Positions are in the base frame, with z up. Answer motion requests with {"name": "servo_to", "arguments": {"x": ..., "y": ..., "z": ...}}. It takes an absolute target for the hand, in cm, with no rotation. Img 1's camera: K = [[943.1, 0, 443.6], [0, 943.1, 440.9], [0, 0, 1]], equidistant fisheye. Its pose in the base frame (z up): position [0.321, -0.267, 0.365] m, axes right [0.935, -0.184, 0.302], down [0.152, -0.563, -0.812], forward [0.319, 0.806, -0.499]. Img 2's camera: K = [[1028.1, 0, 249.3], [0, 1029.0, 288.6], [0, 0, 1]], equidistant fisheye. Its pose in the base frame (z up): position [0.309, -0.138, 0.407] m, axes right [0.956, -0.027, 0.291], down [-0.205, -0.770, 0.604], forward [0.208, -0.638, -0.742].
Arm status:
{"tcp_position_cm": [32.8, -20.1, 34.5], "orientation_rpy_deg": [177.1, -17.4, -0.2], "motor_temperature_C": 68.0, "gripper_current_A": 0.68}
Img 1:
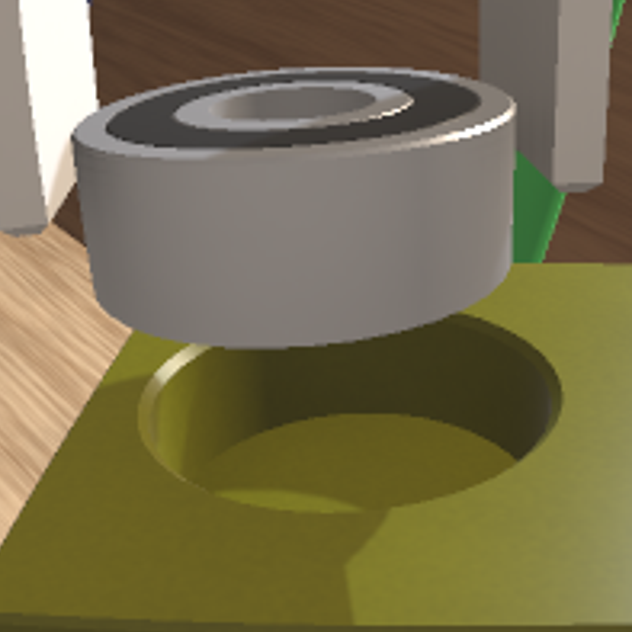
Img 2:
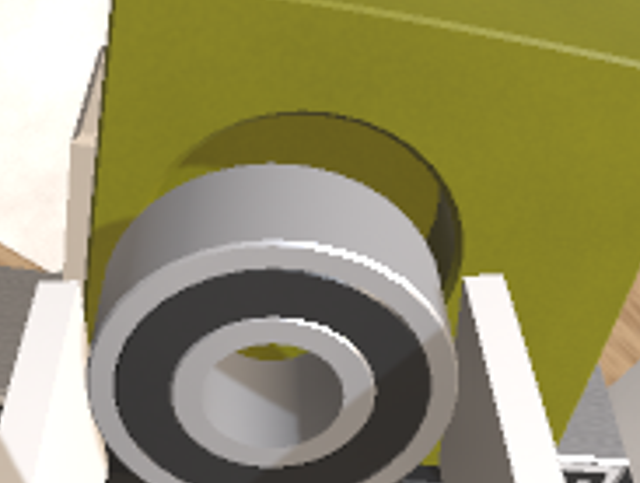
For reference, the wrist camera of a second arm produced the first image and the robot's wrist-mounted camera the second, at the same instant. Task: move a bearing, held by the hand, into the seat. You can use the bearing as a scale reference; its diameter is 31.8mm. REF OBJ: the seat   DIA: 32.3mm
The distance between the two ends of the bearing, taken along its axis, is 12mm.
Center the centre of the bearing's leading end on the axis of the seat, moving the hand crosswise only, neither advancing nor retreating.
{"name": "servo_to", "arguments": {"x": 33.1, "y": -20.3, "z": 34.6}}
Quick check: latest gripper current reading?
0.68 A
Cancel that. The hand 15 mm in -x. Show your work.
Now at [32.8, -20.1, 34.5]
Move by [-1.5, 0.0, 0.0]
x: 32.8 - 1.5 = 31.3
y: -20.1 + 0.0 = -20.1
z: 34.5 + 0.0 = 34.5
So: {"name": "servo_to", "arguments": {"x": 31.3, "y": -20.1, "z": 34.5}}
